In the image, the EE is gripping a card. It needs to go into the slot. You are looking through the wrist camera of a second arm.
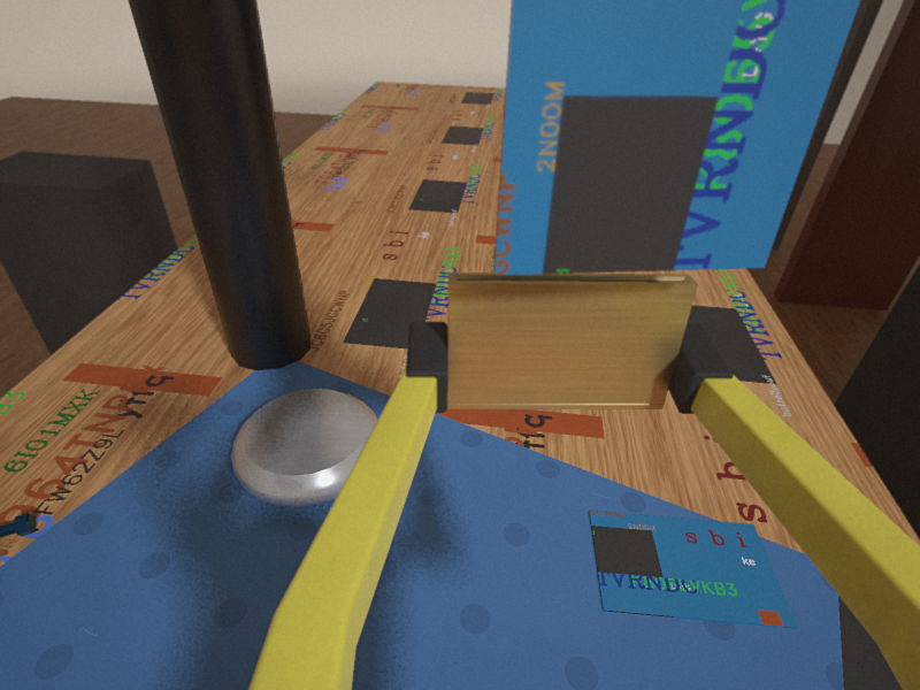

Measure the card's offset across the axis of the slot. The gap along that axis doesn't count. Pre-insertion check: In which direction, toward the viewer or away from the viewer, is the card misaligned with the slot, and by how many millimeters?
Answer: Toward the viewer, 19.1 mm
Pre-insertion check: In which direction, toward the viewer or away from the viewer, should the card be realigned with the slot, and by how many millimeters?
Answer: Away from the viewer, 19.1 mm
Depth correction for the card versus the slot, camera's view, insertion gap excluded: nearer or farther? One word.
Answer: farther
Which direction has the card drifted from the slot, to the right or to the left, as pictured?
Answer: It has drifted to the right.
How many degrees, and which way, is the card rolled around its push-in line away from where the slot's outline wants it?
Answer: 5° counterclockwise.
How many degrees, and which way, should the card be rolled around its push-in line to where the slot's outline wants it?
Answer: 5° clockwise.
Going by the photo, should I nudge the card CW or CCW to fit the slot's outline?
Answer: Nudge it 5° CW.
